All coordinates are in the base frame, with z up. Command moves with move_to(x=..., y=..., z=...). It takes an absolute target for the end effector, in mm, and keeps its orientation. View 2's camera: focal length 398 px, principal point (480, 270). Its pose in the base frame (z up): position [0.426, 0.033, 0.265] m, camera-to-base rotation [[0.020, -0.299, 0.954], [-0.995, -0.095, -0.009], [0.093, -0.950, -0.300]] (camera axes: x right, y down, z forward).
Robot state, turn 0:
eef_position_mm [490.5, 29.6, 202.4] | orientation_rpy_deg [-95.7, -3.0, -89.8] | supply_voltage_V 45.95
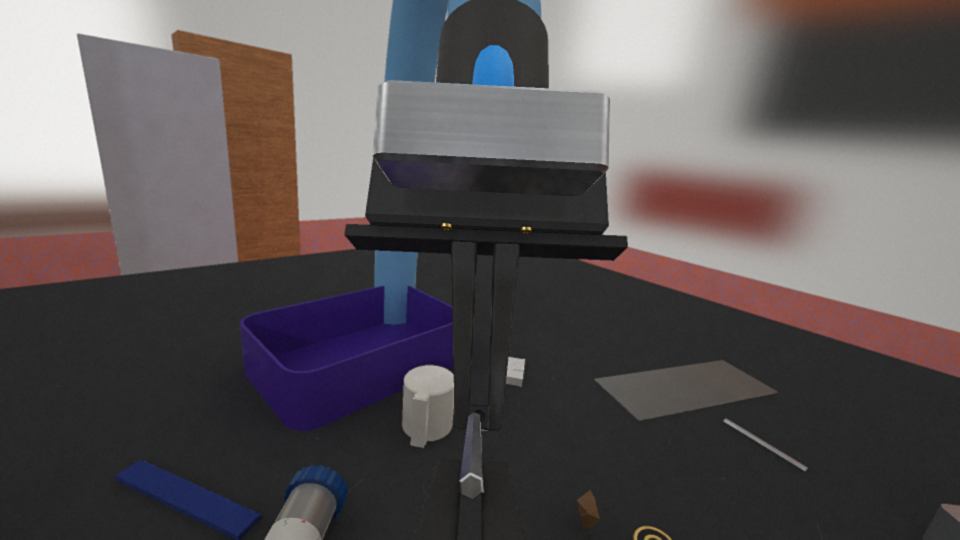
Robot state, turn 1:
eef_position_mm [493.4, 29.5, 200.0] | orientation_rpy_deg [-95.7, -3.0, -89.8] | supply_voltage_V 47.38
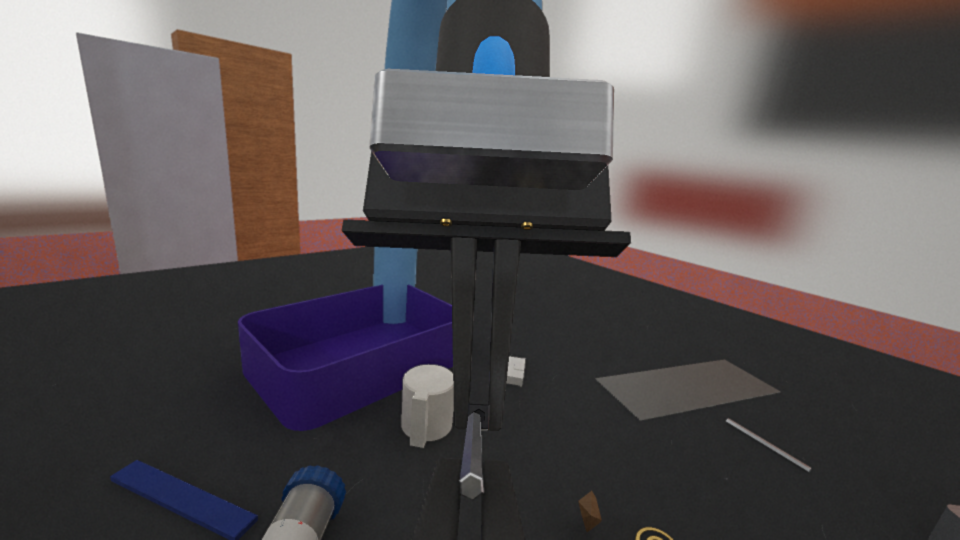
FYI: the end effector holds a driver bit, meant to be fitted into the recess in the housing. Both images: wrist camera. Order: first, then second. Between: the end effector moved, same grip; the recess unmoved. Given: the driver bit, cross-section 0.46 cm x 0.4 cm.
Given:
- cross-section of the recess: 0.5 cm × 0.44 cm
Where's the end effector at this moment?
[493.4, 29.5, 200.0]
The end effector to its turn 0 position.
move_to(x=490.5, y=29.6, z=202.4)
